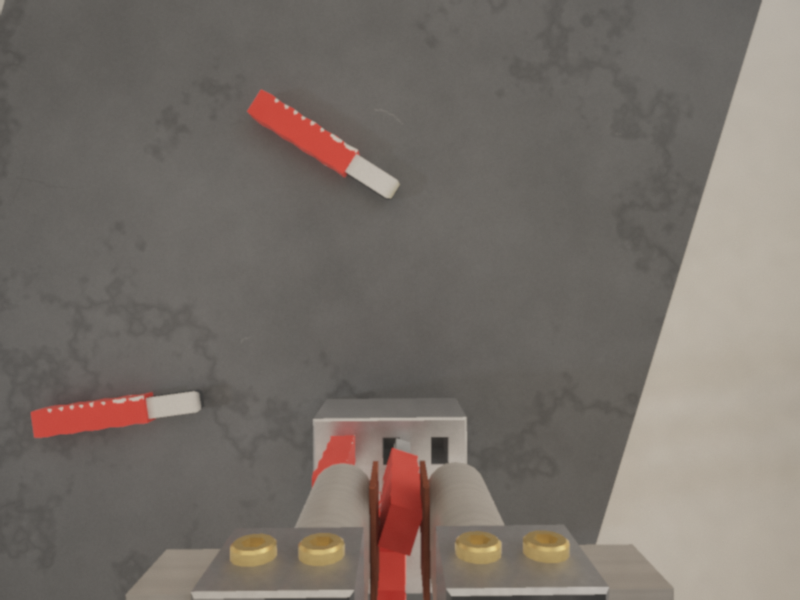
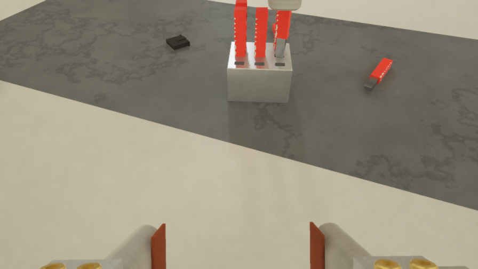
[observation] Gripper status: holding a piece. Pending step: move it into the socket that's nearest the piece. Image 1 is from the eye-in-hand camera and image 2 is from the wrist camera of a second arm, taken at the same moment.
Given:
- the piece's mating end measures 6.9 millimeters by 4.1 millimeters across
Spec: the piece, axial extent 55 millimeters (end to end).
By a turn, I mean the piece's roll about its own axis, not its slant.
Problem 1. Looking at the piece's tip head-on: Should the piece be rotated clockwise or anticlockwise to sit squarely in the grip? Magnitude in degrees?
18° clockwise
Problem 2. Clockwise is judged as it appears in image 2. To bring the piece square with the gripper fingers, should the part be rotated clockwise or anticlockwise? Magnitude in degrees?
18° anticlockwise
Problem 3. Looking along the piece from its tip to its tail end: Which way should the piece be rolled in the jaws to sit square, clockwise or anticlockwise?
Clockwise
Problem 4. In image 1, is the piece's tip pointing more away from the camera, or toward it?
Away
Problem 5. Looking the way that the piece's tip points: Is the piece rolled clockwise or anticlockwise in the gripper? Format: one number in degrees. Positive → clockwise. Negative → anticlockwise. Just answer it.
18
